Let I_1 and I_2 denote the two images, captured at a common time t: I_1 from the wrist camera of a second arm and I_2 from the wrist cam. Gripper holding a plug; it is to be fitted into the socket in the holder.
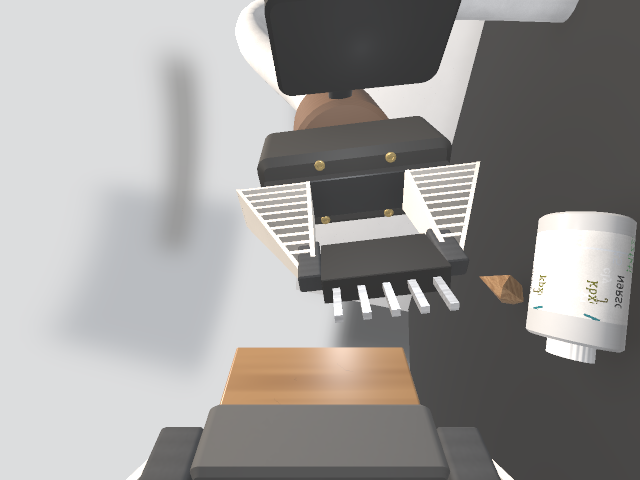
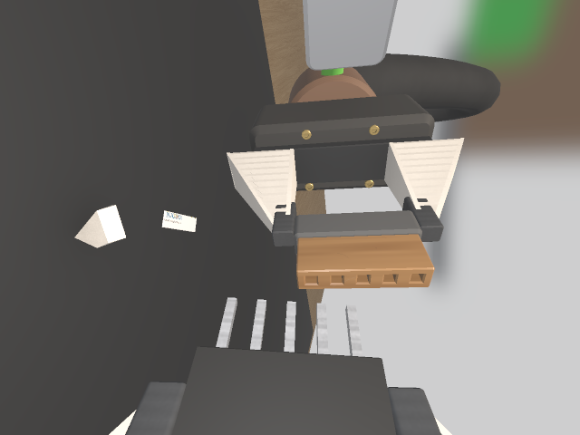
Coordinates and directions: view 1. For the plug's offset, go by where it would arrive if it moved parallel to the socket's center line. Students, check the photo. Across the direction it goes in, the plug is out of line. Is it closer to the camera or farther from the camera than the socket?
Closer

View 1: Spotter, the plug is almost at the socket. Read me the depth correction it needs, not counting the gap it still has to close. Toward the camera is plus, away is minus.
-0.8 mm

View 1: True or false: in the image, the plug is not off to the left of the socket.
True

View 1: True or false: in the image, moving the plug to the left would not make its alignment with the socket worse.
True

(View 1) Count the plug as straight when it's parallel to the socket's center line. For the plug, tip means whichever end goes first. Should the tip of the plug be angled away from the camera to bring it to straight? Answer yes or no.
yes

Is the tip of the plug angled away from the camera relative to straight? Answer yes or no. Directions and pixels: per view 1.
no

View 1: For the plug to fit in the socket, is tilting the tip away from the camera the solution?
Yes
